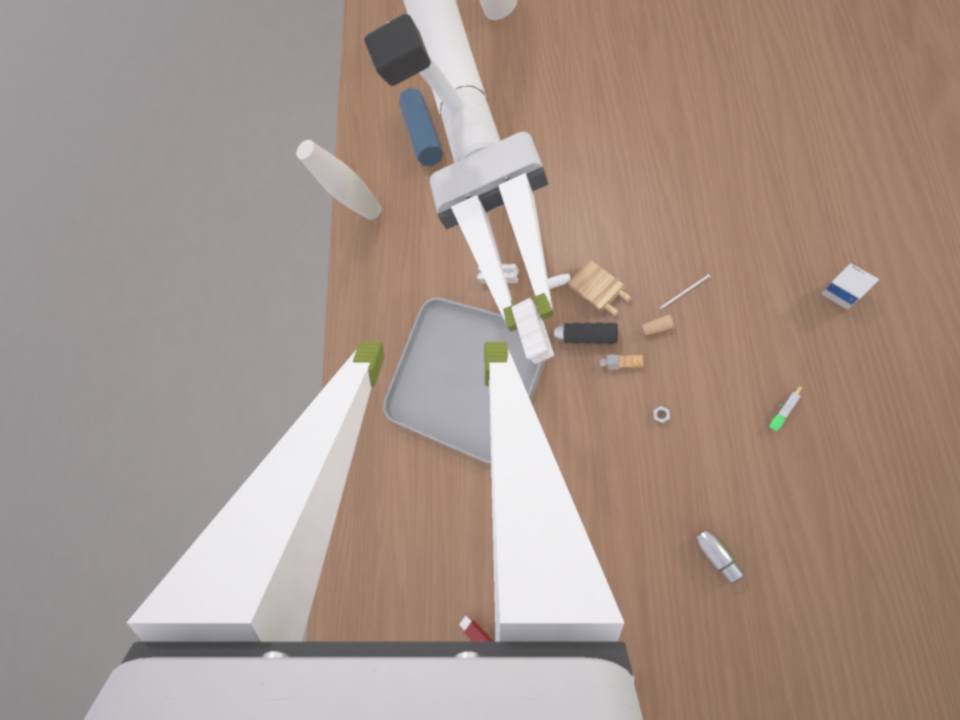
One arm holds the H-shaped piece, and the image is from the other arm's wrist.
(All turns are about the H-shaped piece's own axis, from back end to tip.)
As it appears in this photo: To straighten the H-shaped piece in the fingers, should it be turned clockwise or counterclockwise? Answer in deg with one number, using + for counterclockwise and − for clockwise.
-10

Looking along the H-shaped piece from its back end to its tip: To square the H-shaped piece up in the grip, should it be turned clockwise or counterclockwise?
Counterclockwise

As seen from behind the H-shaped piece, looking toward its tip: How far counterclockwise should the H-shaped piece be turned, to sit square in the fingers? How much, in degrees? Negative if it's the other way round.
10

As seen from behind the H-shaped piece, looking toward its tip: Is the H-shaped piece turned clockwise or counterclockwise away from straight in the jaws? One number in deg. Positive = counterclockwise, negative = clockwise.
-10
